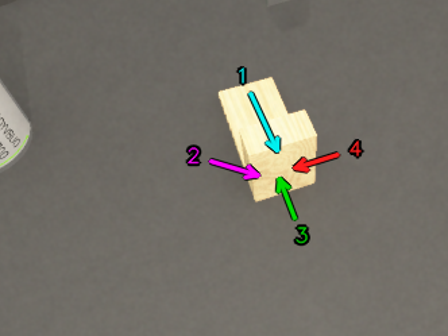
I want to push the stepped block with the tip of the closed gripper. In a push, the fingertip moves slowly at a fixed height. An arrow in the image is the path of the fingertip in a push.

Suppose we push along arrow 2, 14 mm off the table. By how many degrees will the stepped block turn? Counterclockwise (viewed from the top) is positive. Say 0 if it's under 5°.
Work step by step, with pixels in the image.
The push goes from (211, 161) to (257, 175).
In the image, it goes mostly right.
The center of mass is at (271, 144). Projected to the push's height, it's at (272, 149).
The push's line passes below the center of mass.
Pushing right, below the center of mass, turns it counterclockwise.
Answer: 33
